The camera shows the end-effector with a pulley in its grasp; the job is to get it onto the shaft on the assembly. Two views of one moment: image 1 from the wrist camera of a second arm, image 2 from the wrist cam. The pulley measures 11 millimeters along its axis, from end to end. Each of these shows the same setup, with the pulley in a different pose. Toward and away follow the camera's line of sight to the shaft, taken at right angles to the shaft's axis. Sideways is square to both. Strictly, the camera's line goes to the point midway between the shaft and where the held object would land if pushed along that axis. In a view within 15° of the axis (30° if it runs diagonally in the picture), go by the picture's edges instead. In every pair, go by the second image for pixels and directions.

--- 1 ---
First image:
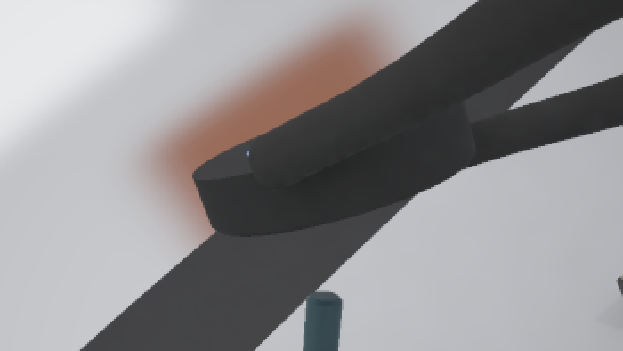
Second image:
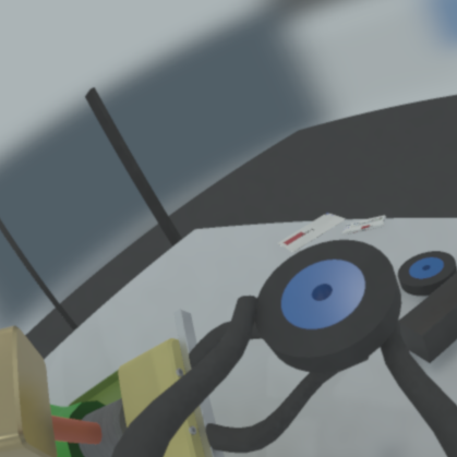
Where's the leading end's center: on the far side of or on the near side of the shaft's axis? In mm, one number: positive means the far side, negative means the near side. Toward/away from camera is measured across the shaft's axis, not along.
-2

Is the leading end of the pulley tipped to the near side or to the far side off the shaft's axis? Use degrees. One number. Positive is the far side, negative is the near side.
-21
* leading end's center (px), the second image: (331, 310)
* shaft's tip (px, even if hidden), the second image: (339, 324)
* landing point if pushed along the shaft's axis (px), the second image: (340, 328)

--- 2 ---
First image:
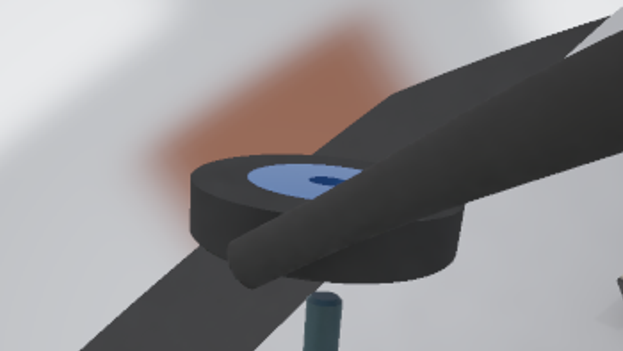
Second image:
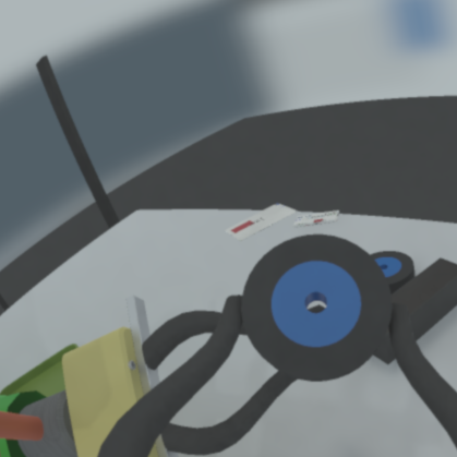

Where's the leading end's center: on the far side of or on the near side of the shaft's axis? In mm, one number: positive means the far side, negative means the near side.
1

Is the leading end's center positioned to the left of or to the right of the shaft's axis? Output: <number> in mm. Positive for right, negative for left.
0

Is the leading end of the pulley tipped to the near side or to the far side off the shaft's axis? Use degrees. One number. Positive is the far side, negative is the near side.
2
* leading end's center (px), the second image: (317, 311)
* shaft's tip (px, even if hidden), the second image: (317, 323)
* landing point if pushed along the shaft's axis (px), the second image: (317, 320)

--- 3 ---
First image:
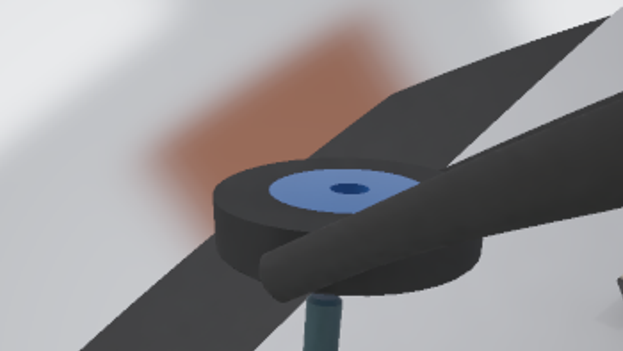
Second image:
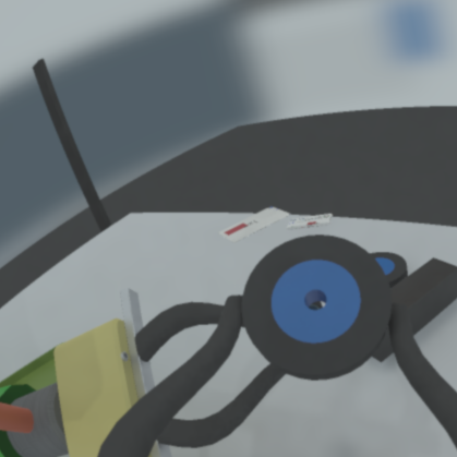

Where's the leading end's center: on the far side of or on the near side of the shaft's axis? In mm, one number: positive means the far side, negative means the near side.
-3

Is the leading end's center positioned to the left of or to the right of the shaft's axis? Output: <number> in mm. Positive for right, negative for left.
2

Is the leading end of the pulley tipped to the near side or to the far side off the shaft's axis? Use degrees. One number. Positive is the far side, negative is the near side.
-2
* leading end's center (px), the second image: (318, 310)
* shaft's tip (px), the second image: (311, 312)
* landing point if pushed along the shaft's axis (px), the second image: (317, 320)

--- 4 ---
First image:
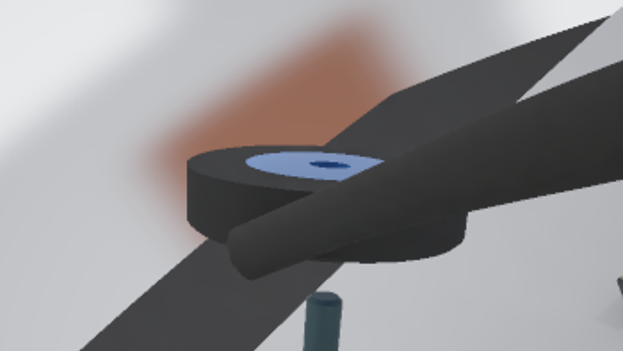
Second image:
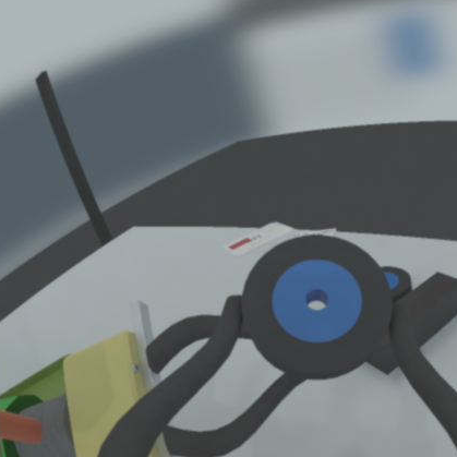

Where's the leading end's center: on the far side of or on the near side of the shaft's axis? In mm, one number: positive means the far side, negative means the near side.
0

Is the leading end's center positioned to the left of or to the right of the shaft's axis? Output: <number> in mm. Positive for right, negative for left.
-3

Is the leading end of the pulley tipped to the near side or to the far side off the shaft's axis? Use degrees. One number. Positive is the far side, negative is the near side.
0
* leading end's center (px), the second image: (316, 310)
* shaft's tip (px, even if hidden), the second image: (324, 324)
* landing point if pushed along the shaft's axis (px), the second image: (315, 325)

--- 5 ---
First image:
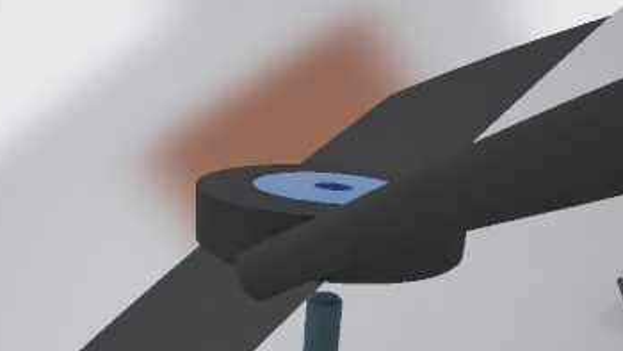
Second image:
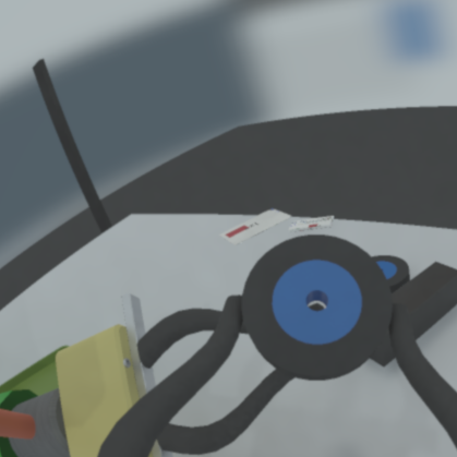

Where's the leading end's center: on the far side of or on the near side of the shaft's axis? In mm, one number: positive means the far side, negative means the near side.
0

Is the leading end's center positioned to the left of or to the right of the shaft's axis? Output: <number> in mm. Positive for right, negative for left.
0

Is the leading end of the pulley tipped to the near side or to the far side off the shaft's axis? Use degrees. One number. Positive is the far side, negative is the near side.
0
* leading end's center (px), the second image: (316, 310)
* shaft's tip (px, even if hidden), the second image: (316, 320)
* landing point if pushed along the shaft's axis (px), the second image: (316, 320)

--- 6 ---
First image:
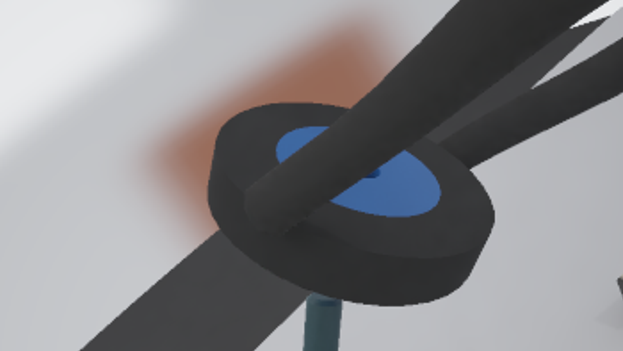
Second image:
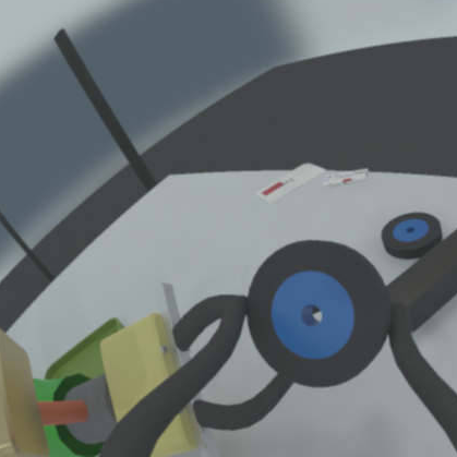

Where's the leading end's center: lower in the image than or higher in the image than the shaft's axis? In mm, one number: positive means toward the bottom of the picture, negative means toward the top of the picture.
3

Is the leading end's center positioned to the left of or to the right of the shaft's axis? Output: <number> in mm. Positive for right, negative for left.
-2

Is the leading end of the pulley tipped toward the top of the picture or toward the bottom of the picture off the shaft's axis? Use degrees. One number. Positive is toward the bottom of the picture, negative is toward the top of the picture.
-16
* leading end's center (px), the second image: (322, 311)
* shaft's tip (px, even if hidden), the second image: (330, 310)
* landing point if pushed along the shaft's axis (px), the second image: (326, 318)
